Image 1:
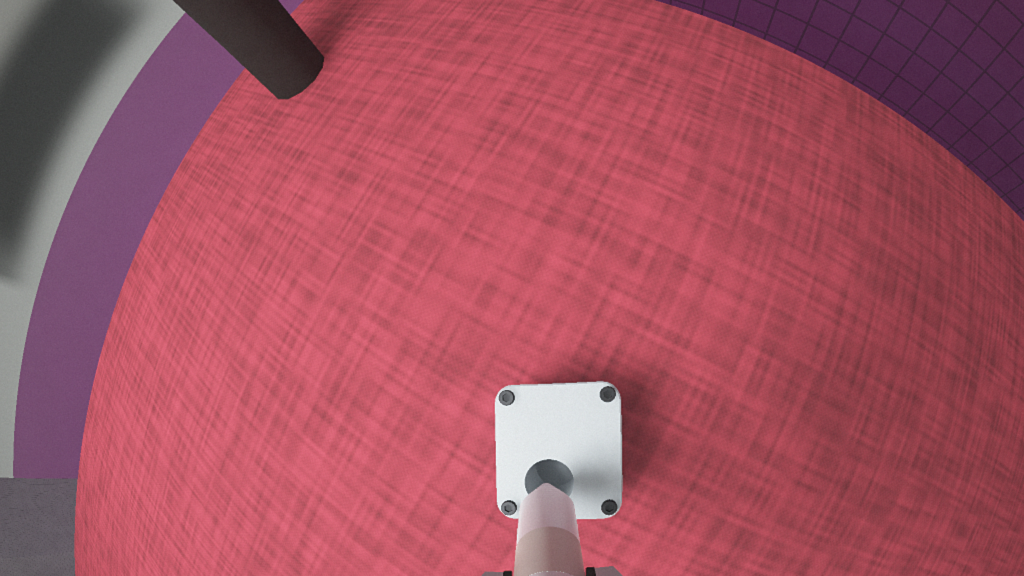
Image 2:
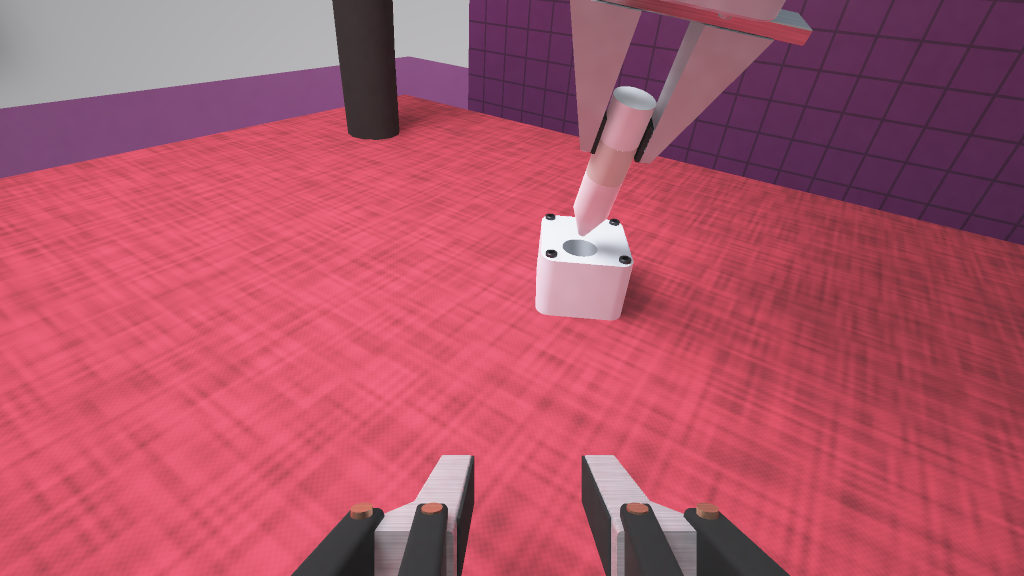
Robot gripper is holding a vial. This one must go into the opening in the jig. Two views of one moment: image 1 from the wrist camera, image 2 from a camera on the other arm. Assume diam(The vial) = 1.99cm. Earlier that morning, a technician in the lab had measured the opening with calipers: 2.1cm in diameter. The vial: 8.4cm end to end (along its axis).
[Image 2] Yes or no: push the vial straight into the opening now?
No. Tilt the vial's back end 9° left and 14° away from the camera, pivoting on its tip. Then guide it straight in.
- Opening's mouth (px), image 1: x=549, y=482
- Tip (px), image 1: x=546, y=488
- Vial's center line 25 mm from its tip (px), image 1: x=547, y=522
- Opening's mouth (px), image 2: x=579, y=247
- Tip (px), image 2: x=581, y=233
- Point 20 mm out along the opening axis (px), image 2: x=585, y=217
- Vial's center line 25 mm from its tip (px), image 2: x=594, y=200
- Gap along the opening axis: 9.6 mm
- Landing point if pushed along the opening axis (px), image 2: x=579, y=247
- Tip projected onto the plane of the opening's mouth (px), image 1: x=548, y=482

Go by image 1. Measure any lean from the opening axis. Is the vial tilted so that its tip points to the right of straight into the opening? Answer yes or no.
no

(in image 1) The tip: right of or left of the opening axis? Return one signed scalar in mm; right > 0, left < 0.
-0.2

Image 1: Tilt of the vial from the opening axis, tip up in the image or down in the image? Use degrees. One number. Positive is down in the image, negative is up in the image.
-15
